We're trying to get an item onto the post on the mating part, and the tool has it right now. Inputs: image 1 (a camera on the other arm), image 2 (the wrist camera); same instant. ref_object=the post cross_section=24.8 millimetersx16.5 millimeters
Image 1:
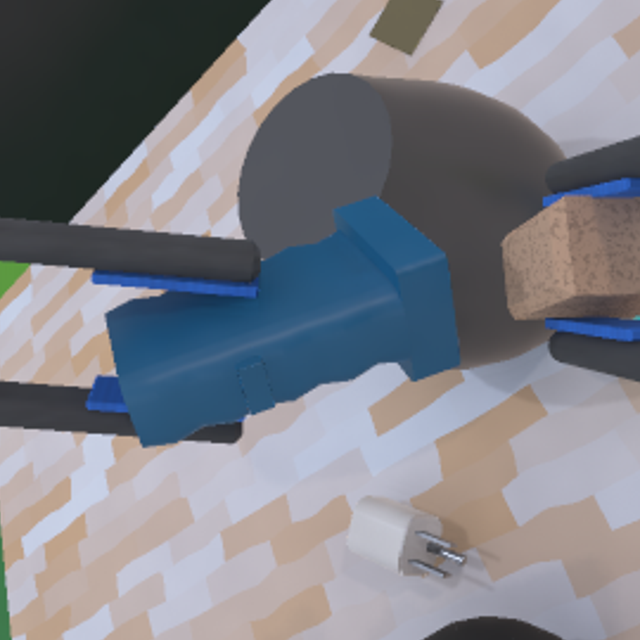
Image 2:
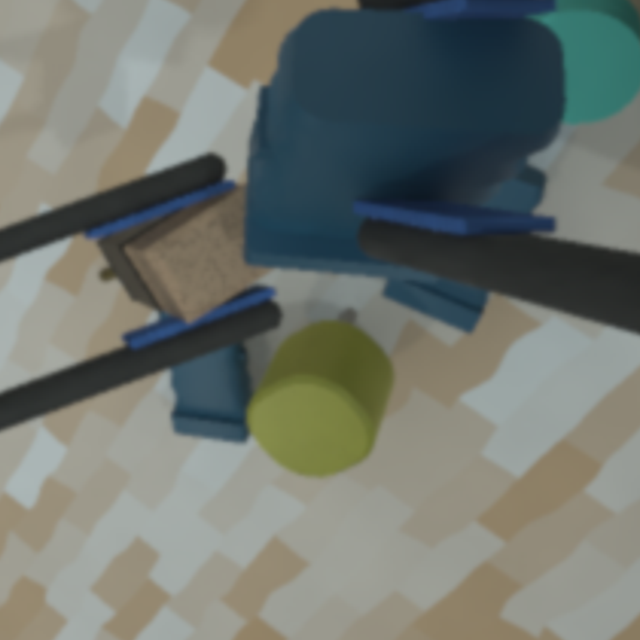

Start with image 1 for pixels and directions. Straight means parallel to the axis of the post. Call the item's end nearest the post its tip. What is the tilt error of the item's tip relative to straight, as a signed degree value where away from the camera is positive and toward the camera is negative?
+3°
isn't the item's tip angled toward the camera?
no
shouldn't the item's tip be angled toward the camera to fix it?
yes
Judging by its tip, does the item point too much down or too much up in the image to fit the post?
up
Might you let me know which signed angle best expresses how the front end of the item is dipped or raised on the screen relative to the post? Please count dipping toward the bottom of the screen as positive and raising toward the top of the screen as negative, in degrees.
-17°
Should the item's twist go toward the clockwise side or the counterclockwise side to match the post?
counterclockwise
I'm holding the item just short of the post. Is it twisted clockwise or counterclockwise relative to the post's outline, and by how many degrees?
Clockwise, 38 degrees.
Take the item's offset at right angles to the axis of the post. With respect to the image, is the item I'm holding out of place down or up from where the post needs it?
down
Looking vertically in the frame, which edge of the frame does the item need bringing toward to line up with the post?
The top edge
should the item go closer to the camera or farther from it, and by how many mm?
closer to the camera, 20 mm
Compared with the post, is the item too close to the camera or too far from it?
Too far
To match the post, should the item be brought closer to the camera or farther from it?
Closer
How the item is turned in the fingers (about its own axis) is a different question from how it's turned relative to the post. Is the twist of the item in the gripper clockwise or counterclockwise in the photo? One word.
clockwise
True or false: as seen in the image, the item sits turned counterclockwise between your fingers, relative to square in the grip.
False
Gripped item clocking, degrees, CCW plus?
-5°
